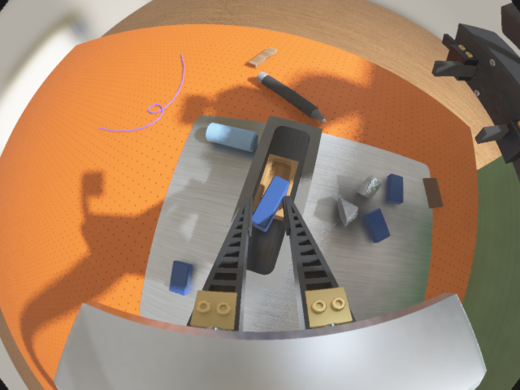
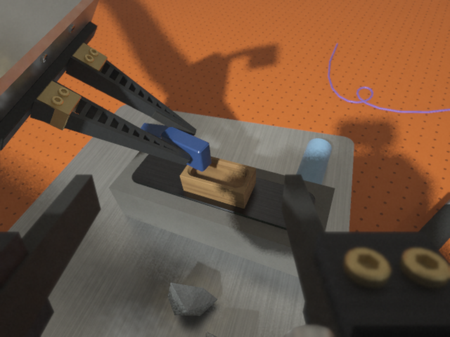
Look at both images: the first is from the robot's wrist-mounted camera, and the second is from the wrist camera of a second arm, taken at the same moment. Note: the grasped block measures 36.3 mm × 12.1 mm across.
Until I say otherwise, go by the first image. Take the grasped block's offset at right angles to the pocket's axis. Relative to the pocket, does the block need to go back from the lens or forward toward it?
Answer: Back from the lens, 22.7 mm.
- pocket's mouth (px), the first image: (276, 183)
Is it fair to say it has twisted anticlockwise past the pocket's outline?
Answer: No
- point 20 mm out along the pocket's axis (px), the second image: (215, 152)
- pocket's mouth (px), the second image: (217, 171)
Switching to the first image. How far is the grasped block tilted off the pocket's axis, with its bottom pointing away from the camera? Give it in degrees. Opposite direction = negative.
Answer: -1
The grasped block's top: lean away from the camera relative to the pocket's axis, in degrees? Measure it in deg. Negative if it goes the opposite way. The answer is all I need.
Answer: 1
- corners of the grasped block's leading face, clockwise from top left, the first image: (274, 186), (286, 191), (265, 231), (253, 224)
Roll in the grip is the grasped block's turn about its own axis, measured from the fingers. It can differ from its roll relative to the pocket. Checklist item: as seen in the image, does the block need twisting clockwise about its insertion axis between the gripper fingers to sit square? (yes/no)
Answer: No
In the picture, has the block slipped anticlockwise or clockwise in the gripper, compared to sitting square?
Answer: clockwise
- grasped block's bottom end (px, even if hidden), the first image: (270, 207)
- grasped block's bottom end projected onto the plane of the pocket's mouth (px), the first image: (270, 210)
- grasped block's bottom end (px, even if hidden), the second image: (188, 158)
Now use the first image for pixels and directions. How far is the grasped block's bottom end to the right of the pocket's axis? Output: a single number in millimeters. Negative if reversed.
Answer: -3.5
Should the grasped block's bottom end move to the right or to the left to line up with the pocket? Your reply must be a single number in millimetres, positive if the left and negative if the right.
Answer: -3.5
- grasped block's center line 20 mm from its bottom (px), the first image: (270, 200)
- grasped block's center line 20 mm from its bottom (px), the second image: (184, 138)
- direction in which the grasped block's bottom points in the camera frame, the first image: [0.05, 0.30, 0.95]
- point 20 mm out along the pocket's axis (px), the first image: (277, 174)
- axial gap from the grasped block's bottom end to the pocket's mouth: 7.4 mm
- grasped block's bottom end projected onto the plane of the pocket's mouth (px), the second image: (189, 165)
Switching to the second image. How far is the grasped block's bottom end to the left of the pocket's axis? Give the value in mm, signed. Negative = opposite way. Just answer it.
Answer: 19.9
